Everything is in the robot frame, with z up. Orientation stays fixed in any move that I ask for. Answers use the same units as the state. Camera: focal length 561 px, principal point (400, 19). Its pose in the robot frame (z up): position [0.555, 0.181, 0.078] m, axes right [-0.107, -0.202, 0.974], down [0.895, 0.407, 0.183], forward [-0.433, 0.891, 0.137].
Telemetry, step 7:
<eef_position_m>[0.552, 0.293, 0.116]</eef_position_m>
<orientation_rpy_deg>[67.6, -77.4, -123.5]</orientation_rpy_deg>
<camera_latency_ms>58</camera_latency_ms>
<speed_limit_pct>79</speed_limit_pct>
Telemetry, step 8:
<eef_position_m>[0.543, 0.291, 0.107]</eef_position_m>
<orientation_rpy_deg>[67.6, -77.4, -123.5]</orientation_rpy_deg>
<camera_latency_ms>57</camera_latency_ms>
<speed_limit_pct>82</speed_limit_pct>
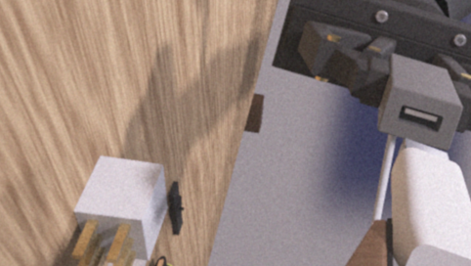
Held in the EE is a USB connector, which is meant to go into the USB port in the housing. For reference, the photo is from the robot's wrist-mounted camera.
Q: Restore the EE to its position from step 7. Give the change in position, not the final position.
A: [0.009, 0.002, 0.009]
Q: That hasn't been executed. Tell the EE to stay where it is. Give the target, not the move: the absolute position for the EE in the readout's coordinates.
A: [0.543, 0.291, 0.107]
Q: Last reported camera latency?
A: 57 ms
